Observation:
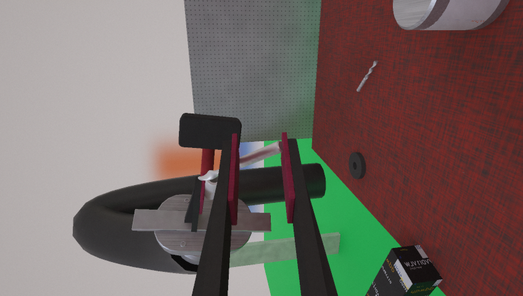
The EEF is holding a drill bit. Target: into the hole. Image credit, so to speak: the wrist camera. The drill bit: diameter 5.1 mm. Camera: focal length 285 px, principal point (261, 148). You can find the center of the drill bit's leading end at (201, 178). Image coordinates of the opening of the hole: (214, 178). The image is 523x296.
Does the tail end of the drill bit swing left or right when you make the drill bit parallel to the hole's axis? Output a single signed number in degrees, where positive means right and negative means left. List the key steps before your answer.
Leading end at (201, 178)
50 mm back along its center line: (269, 150)
If it were straight, that would be at (206, 133)
The difference has a component of 66.4 px right
At about 2.43 px/mm, that's 66.4 / 2.43 = 27.3 mm
Its tail end leans asin(27.3 / 50) = 33° that way, so its leading end points left
Answer: -33
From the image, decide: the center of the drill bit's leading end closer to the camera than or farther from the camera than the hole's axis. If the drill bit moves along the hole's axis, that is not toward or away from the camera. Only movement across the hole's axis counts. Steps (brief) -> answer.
Leading end at (201, 178), hole at (214, 178)
Gap along the axis ≈ 4.4 mm
Pushed straight in, it lands at (201, 181)
Its miss has a component of 4.8 px closer to the camera
Scale that way ≈ 1.69 px/mm
Offset = 4.8 / 1.69 = 2.8 mm
Answer: closer
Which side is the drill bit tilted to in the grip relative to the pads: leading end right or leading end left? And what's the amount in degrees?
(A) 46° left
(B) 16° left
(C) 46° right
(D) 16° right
A
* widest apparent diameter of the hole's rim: 10 px
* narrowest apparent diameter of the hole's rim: 9 px
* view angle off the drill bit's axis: 38°
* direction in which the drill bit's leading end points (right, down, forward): [-0.72, 0.31, 0.63]
